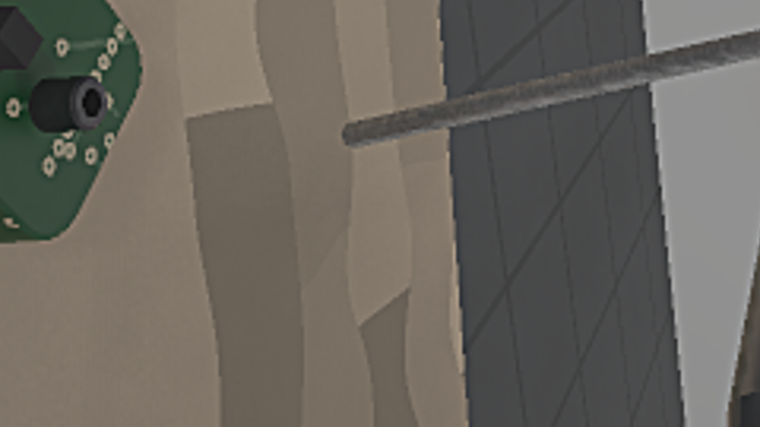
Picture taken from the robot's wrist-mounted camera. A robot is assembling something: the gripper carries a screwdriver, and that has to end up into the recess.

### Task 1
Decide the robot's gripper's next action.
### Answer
Tilt the screwdriver's back end 9° down in the image and 12° away from the camera, pivoting on its leading end. Roll it 9° counterclockwise, as seen from its back end. Move the screwdriver 5.6 mm up in the image and 5.7 mm toward the camera. Then push it straight in.
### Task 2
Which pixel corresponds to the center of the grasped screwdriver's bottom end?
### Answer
(348, 136)
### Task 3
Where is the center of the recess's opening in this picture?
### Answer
(92, 102)
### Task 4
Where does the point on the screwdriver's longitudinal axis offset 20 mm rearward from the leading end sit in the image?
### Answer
(505, 101)
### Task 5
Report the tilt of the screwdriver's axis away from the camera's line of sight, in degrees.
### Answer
55°
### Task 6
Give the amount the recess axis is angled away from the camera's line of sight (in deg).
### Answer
58°
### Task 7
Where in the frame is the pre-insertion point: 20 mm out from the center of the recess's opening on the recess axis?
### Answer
(276, 91)
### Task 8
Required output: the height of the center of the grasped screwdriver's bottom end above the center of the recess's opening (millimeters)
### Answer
25.2 mm
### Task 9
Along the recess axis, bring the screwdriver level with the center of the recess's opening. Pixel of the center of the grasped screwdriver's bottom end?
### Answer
(125, 150)
